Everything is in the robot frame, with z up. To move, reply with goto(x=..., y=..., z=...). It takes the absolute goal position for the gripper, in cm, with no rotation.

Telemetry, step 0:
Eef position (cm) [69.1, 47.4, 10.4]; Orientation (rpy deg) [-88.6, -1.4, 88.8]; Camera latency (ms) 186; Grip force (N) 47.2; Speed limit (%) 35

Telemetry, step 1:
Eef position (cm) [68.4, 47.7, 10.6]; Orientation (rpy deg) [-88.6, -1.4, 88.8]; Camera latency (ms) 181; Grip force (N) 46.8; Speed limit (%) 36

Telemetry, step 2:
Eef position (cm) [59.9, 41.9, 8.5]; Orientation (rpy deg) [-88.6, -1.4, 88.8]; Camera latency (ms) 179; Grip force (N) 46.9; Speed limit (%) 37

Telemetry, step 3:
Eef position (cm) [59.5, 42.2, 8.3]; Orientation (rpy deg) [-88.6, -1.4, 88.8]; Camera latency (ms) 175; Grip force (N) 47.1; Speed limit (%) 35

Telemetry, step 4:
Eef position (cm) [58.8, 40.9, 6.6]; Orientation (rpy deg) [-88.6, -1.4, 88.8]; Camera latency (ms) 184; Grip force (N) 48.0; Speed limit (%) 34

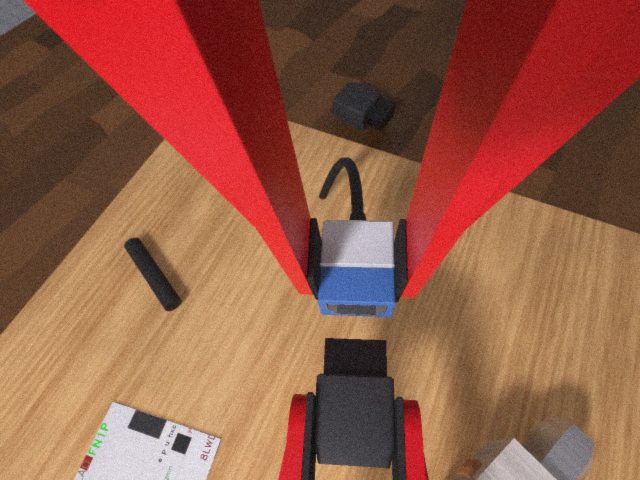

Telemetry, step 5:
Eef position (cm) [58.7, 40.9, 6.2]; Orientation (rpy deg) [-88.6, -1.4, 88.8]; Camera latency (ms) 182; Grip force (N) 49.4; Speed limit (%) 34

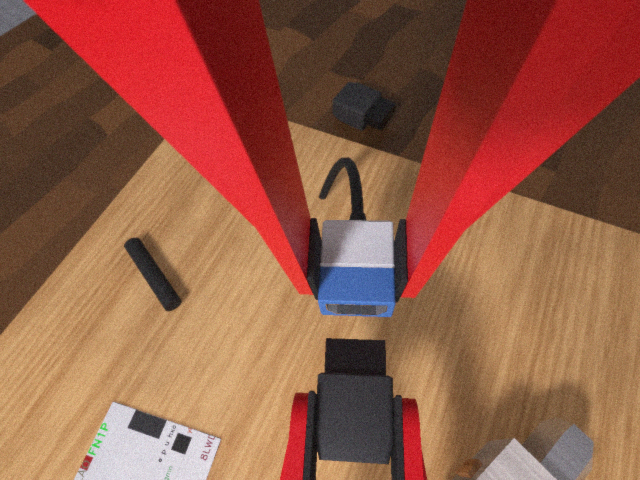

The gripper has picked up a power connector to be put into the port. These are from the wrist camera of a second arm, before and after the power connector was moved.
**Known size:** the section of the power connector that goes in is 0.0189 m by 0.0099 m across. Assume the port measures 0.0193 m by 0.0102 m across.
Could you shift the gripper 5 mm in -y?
goto(x=58.7, y=40.4, z=6.2)

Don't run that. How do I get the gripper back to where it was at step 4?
goto(x=58.8, y=40.9, z=6.6)

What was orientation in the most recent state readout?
[-88.6, -1.4, 88.8]
